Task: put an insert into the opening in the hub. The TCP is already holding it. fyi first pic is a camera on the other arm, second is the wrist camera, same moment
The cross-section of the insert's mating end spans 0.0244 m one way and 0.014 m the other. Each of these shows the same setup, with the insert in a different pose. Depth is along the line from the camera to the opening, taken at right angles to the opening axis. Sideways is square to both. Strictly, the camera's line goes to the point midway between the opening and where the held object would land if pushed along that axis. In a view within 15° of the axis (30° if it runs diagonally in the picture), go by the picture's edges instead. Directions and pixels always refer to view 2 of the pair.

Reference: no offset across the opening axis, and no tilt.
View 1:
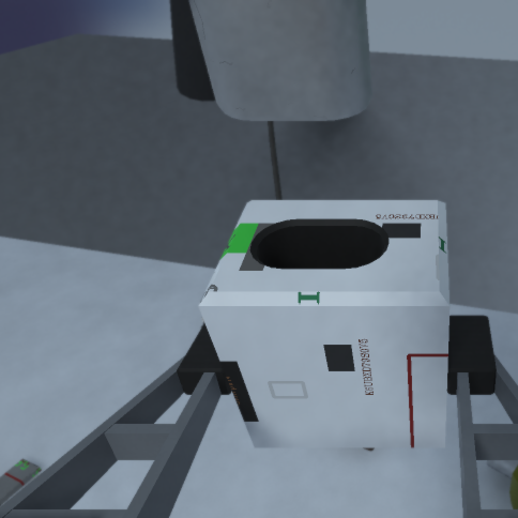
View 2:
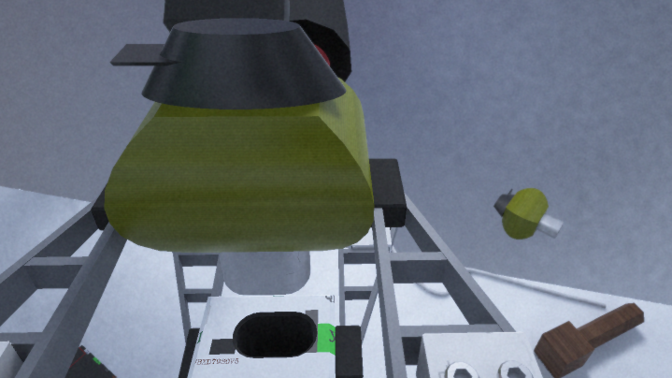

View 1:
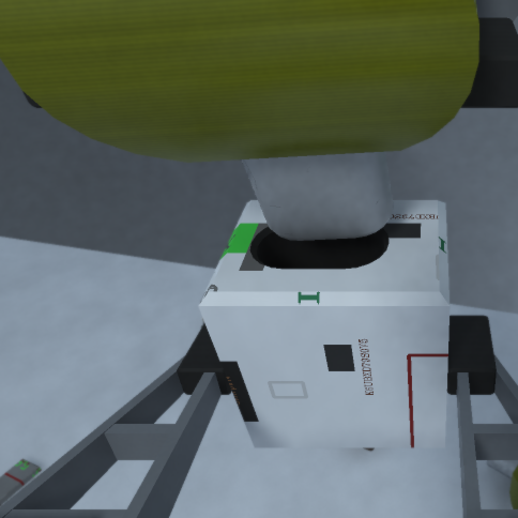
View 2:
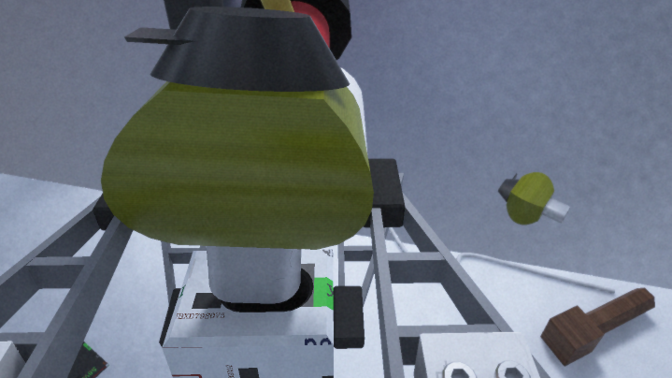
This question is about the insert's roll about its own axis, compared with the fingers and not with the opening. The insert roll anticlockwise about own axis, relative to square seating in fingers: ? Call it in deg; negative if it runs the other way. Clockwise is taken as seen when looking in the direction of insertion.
0.3

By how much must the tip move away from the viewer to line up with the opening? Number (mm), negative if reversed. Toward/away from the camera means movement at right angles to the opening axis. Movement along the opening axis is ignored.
2.1

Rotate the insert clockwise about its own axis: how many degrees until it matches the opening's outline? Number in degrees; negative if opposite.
0.0

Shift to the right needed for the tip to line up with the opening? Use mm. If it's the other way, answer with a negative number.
2.9

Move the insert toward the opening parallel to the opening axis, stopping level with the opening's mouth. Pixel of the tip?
[256, 295]

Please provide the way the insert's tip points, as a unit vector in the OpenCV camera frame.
[-0.07, 0.90, 0.43]

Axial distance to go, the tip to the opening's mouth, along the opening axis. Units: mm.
4.5 mm

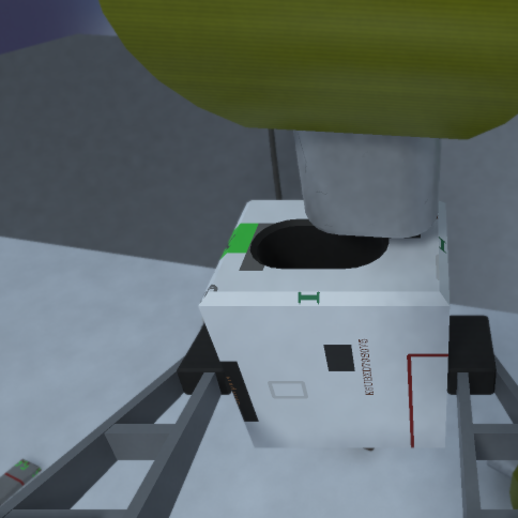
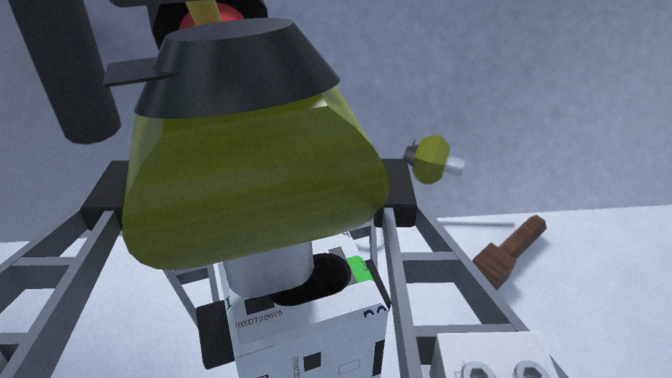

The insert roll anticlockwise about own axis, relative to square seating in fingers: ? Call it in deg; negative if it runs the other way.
15.3

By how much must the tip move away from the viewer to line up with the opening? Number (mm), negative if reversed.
2.1

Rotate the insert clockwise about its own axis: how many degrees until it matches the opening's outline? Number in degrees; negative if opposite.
-3.2

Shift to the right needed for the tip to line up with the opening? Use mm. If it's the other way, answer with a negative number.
10.3

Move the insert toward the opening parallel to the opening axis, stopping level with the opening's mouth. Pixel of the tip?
[273, 287]

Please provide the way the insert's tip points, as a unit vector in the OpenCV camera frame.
[0.01, 0.81, 0.58]

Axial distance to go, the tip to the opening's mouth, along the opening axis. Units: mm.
6.2 mm

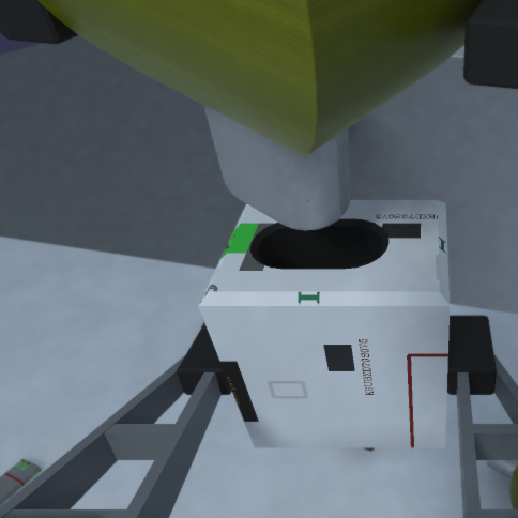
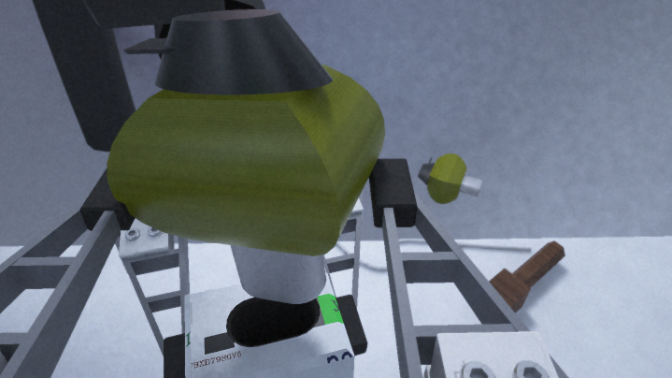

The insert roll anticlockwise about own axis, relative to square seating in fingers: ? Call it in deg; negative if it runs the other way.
-19.3

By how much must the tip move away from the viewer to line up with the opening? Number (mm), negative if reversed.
-1.4

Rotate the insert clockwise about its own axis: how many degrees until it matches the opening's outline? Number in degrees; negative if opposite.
-33.5

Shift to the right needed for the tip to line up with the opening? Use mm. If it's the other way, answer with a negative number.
-3.8

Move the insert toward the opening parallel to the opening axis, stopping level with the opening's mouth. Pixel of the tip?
[286, 309]

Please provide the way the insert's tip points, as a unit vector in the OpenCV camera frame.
[0.11, 0.88, 0.46]

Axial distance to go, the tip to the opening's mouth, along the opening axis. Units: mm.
11.9 mm

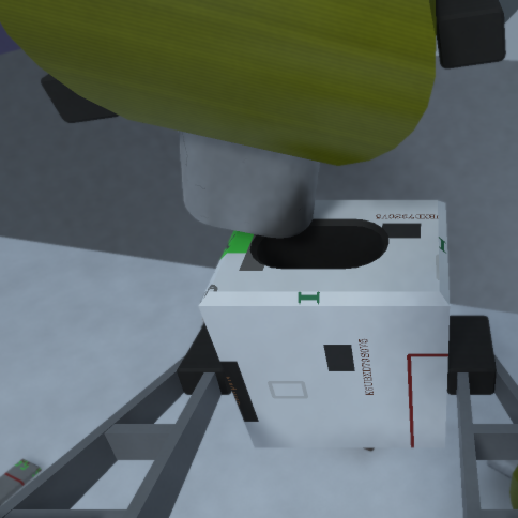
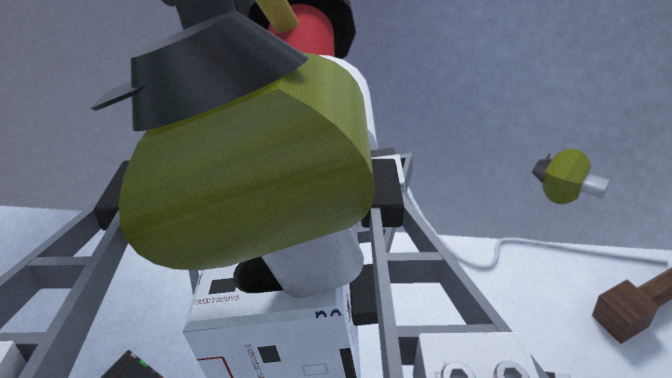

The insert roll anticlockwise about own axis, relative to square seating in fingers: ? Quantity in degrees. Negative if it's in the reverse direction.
-0.7

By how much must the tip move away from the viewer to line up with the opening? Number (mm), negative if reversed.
9.7

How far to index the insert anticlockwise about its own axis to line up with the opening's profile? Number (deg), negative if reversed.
0.0

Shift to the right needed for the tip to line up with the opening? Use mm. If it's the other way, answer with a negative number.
-12.5

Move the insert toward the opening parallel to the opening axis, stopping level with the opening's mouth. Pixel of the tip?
[326, 280]

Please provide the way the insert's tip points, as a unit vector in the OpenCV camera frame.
[0.37, 0.79, 0.48]

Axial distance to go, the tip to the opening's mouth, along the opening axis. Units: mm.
3.0 mm

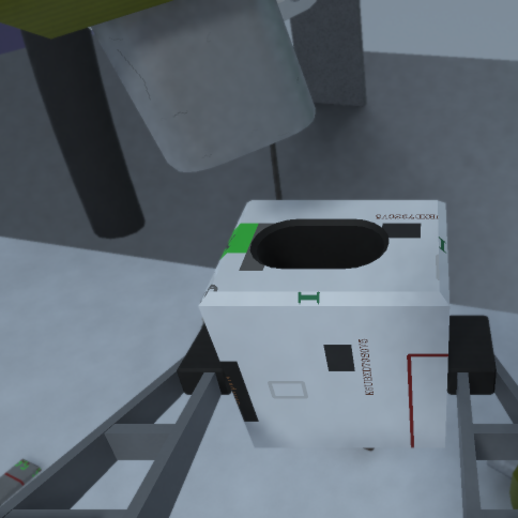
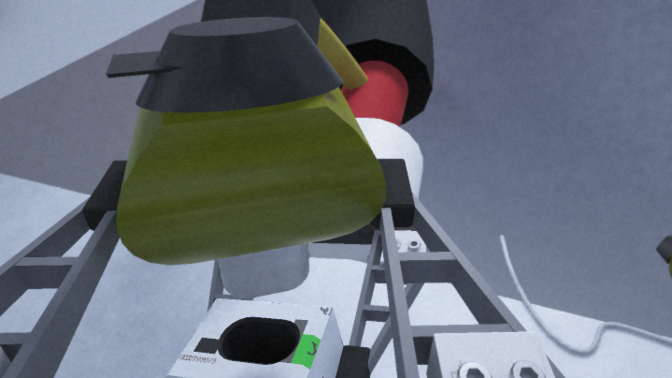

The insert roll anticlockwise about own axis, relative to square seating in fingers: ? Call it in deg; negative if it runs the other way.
12.9

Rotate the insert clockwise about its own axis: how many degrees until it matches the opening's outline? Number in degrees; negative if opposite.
29.2

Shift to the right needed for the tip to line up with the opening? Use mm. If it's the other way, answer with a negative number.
-8.6

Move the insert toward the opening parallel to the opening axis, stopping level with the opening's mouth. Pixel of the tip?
[286, 331]

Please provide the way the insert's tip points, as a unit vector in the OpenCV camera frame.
[-0.01, 0.83, 0.56]

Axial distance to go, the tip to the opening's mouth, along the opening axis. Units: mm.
23.1 mm
